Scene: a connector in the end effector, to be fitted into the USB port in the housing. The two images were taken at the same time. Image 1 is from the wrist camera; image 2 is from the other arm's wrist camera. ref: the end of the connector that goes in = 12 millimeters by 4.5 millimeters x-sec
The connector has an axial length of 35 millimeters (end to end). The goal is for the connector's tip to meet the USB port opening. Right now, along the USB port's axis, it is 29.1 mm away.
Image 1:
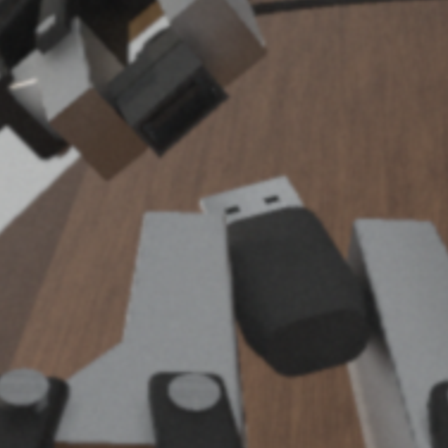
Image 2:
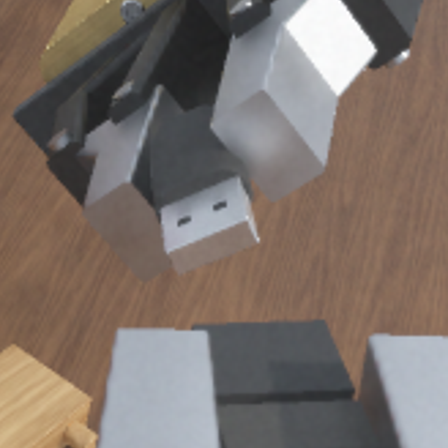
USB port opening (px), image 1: [180, 111]
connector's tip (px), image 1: [245, 201]
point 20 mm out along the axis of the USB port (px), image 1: [213, 158]
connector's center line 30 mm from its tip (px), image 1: [305, 318]
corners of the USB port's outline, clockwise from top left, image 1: [141, 127], [200, 75], [219, 96], [160, 147]
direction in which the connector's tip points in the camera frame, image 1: [-0.15, -0.43, 0.89]
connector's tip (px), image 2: [212, 247]
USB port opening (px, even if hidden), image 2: [255, 349]
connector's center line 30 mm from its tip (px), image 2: [193, 146]
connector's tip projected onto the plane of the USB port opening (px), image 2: [254, 375]
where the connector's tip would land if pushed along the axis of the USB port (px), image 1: [193, 127]
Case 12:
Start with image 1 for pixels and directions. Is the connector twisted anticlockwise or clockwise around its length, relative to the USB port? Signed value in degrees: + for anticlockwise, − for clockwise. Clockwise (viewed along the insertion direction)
-27
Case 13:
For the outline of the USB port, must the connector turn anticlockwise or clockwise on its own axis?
anticlockwise
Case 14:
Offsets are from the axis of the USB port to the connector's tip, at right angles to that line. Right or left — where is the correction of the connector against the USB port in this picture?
Left
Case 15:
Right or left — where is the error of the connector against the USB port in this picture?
Right
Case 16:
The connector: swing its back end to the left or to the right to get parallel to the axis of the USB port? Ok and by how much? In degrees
right, 4°
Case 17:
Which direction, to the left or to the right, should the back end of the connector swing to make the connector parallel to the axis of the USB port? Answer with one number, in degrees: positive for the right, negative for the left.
+4
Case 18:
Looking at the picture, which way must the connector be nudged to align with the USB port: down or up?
Up
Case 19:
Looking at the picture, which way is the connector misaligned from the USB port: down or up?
Down
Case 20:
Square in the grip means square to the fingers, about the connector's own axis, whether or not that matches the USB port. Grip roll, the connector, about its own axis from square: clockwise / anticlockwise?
anticlockwise
